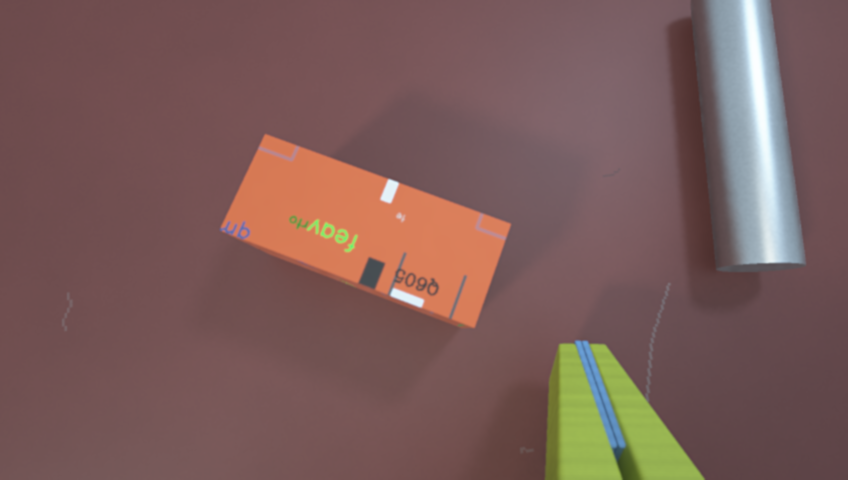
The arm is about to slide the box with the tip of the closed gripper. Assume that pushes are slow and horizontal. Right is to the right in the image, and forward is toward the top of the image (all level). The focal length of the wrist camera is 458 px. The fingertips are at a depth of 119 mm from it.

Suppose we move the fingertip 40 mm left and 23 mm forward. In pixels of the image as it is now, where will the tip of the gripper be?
[421, 269]

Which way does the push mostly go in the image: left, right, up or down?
left

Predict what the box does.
It slides along with almost no turn.

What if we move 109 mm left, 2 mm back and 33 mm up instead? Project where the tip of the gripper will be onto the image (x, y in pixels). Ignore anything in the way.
[52, 382]

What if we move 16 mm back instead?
[580, 425]

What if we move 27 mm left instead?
[470, 357]

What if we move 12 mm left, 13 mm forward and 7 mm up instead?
[533, 306]

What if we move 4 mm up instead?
[579, 359]

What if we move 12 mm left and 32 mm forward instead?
[523, 237]
